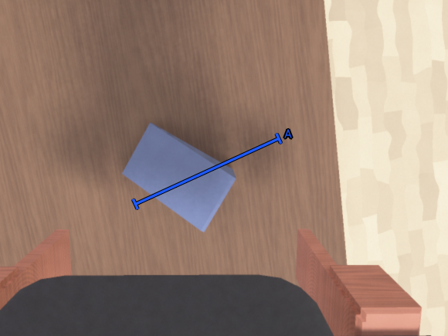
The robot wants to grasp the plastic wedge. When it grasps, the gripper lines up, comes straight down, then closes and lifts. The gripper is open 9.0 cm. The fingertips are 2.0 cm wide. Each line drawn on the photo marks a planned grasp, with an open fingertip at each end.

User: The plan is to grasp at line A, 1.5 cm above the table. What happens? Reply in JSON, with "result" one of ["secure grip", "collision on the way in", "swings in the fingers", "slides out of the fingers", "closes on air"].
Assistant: {"result": "slides out of the fingers"}
